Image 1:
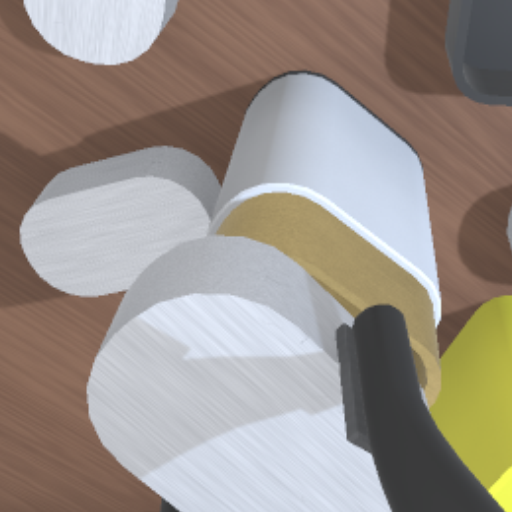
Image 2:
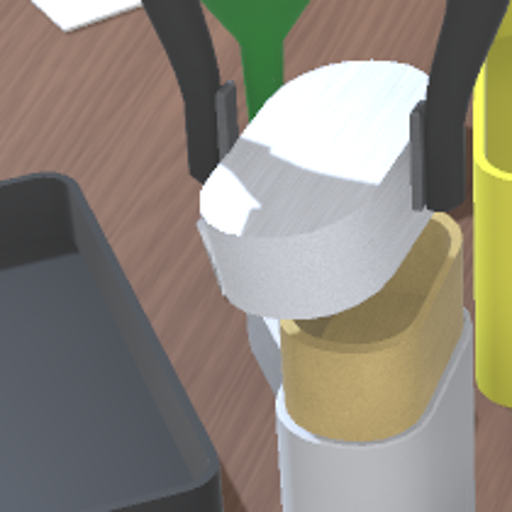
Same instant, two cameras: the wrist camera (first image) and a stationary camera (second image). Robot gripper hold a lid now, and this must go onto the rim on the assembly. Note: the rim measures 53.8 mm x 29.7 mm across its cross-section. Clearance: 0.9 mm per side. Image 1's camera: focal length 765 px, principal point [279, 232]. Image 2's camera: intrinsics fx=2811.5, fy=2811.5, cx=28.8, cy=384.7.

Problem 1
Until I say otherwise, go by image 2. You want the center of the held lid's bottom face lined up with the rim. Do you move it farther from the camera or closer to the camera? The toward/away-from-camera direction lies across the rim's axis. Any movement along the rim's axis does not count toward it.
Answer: Farther

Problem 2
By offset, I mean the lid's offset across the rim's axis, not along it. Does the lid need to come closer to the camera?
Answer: No.
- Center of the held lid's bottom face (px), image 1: [277, 379]
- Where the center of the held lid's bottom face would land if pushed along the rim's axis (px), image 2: [342, 302]
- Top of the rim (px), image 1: [319, 350]
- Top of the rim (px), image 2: [371, 274]

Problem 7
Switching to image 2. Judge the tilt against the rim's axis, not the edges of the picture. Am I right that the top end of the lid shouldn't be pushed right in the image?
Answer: No

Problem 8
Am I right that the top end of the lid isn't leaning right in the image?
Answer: Yes
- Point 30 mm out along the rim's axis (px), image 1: [310, 469]

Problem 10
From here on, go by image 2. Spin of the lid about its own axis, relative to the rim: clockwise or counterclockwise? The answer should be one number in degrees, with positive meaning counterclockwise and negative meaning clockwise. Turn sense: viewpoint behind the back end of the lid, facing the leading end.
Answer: -7

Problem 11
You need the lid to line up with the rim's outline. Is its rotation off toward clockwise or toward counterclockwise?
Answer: It's off toward clockwise.
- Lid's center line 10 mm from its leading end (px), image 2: [328, 187]

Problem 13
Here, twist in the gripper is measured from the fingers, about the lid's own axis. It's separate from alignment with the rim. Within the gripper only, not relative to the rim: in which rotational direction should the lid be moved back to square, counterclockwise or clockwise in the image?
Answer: Counterclockwise

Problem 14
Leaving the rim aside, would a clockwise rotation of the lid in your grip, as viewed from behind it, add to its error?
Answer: Yes
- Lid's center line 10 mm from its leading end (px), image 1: [275, 415]
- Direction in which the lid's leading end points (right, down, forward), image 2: [0.27, 0.77, 0.58]
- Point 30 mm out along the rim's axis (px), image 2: [366, 153]
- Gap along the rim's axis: 18.6 mm
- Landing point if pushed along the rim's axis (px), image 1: [286, 312]
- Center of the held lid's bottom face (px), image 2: [338, 227]
